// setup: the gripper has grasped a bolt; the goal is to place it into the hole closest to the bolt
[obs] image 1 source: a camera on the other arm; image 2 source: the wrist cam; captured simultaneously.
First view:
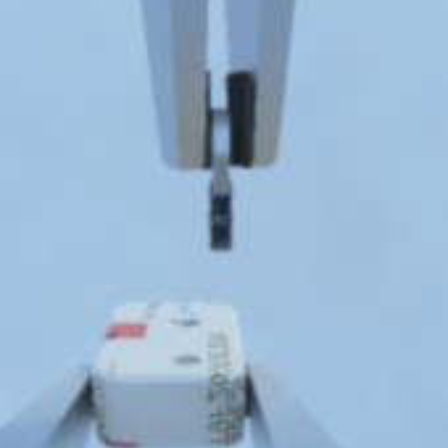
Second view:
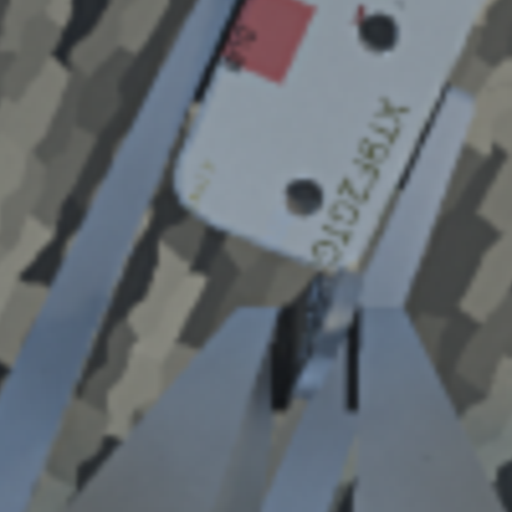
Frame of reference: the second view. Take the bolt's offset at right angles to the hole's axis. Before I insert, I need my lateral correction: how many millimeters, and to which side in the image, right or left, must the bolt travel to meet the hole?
4.2 mm, left

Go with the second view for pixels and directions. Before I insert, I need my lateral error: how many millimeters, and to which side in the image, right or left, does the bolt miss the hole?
4.2 mm, right

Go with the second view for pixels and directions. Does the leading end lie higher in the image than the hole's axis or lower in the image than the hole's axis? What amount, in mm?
7.2 mm lower

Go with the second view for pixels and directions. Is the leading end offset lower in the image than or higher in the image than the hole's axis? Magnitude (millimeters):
7.2 mm lower
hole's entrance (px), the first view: (186, 359)
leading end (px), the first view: (221, 249)
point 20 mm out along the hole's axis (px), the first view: (186, 265)
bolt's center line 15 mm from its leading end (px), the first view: (220, 172)
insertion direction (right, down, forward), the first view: [0.00, 0.94, 0.35]
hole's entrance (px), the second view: (303, 197)
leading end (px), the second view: (329, 290)
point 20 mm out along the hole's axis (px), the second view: (298, 231)
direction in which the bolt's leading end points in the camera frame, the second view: [-0.02, -0.33, 0.94]
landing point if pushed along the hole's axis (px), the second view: (331, 243)
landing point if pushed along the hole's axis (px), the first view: (220, 367)
